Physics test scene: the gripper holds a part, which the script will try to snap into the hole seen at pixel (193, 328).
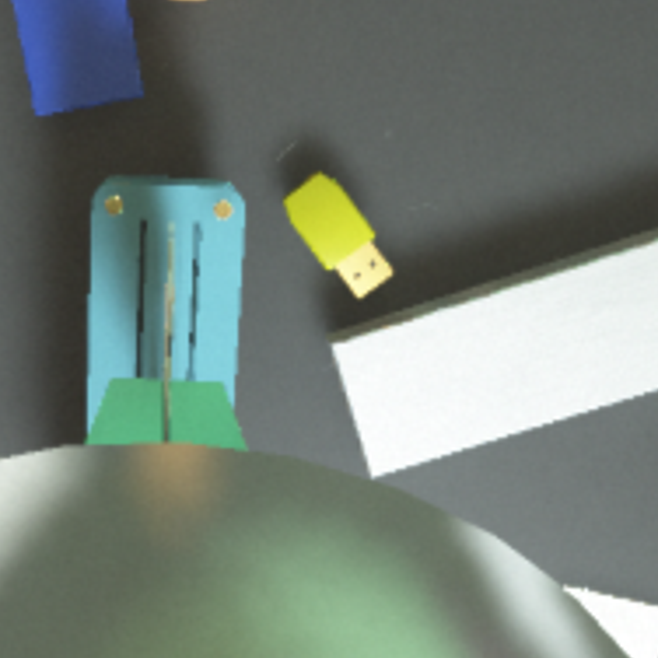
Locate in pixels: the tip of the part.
[166, 329]

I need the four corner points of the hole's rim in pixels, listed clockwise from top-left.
[194, 224], [201, 224], [191, 427], [185, 427]

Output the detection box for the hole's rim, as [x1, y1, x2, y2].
[185, 224, 201, 427]

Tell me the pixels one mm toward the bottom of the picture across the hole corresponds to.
3.8

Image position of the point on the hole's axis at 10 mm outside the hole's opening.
[194, 339]

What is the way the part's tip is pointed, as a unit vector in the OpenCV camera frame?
[0.02, -0.22, 0.97]

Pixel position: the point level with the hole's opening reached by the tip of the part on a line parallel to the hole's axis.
[166, 327]

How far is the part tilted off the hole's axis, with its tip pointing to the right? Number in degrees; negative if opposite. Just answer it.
1

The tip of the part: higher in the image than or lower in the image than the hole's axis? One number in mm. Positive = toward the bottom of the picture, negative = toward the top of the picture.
-0.3
